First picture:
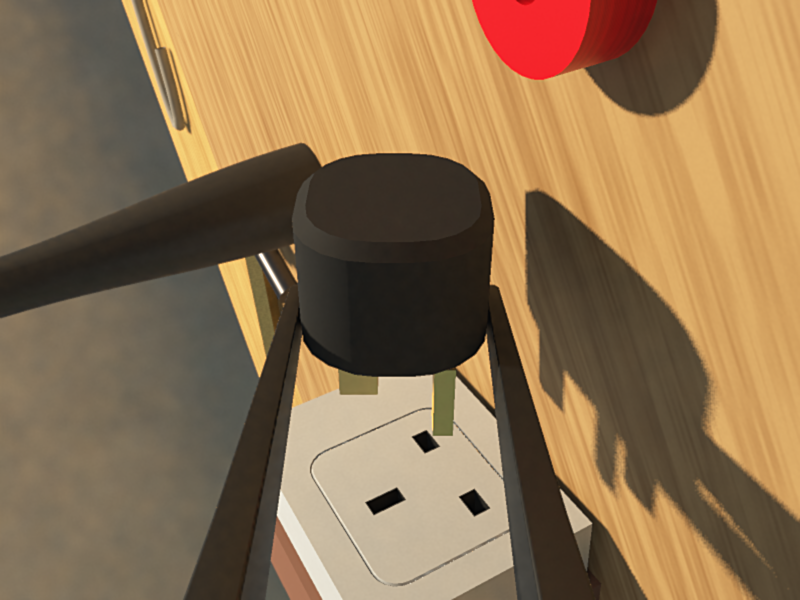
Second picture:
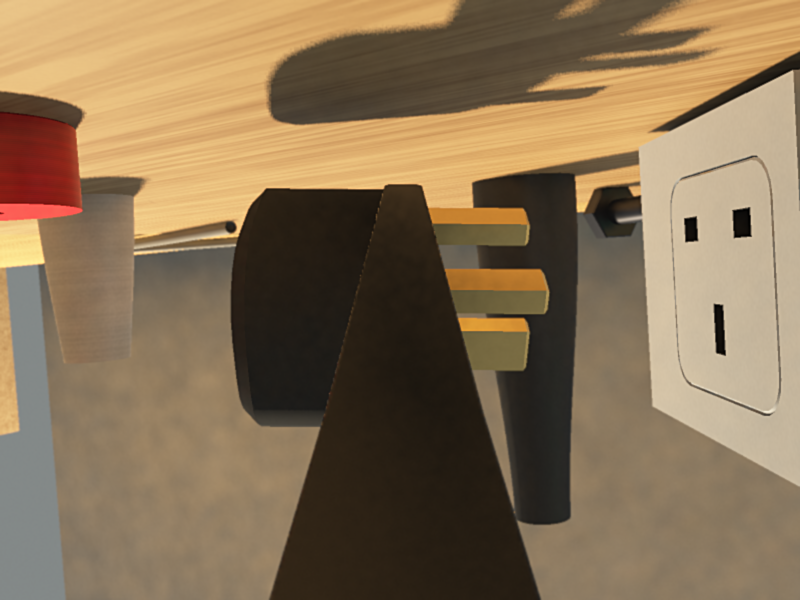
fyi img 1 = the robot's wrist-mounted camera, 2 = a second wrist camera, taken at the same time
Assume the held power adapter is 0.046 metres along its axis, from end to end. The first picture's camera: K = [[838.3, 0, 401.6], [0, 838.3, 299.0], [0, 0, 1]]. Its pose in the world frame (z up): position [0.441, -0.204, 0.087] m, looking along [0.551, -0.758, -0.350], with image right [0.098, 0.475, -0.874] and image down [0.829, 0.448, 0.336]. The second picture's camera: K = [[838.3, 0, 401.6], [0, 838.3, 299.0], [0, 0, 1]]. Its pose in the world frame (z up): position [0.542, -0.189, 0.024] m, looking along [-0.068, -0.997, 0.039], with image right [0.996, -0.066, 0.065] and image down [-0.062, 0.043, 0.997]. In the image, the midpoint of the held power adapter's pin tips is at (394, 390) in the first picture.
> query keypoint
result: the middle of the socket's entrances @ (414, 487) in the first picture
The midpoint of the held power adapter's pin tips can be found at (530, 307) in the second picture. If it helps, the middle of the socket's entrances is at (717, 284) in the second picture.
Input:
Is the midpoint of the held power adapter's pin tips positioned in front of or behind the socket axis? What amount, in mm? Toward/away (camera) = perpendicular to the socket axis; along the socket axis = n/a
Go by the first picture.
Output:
0 mm

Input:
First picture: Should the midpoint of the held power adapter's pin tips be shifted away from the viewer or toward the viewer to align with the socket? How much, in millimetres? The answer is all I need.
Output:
0 mm

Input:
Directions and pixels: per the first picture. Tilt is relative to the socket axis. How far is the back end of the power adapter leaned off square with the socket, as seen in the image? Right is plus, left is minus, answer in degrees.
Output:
4°

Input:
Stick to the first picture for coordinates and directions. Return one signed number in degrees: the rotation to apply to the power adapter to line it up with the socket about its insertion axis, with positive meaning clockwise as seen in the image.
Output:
-29

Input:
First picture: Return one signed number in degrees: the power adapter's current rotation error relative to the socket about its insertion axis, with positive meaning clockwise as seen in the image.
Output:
29

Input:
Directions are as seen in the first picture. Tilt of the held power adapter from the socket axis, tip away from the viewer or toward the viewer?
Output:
toward

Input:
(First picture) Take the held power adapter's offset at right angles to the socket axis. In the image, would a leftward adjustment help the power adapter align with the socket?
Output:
No

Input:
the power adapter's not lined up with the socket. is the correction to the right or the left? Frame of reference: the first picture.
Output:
to the right

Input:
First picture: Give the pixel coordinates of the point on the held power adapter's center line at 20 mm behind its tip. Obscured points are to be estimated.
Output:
(394, 313)

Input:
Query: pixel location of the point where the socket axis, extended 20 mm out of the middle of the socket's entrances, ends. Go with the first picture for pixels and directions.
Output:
(408, 426)

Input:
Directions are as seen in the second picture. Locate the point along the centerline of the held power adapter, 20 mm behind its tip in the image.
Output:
(410, 306)

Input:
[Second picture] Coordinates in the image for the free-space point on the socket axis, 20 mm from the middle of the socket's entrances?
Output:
(596, 292)

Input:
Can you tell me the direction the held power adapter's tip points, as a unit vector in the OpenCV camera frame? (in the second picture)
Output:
[1.00, 0.01, 0.00]

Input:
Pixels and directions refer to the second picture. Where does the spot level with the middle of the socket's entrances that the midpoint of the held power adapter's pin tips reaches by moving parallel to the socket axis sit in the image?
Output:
(714, 295)

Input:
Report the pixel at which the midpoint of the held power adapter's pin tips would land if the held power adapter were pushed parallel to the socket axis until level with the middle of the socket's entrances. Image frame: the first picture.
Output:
(404, 486)

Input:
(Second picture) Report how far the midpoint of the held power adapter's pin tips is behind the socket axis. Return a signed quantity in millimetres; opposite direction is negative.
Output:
2
